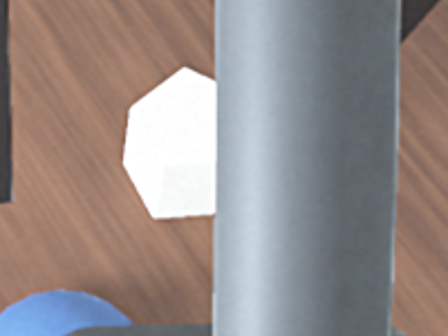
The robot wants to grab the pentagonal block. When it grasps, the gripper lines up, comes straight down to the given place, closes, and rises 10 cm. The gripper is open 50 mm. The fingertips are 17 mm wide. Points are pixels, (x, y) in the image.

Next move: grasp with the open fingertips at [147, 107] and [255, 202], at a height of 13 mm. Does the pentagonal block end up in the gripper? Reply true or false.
true
